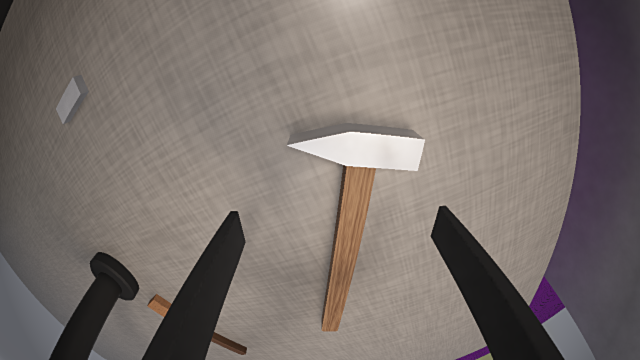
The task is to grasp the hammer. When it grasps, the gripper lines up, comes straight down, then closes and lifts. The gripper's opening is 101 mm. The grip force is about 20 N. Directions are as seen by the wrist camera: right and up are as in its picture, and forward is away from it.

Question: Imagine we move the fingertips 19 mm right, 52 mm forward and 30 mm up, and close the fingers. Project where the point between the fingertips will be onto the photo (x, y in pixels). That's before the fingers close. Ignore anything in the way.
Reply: [361, 170]

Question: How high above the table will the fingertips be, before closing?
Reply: 15 mm

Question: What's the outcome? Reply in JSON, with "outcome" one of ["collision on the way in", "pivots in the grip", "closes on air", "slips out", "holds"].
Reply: {"outcome": "holds"}

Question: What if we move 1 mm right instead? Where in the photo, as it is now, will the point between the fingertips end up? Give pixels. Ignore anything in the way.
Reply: [343, 227]

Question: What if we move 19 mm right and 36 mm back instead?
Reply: [402, 245]

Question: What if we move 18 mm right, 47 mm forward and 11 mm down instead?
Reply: [361, 229]

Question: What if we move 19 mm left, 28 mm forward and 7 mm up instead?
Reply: [305, 206]

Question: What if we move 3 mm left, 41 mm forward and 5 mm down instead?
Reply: [332, 222]

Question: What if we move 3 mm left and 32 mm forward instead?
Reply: [331, 217]
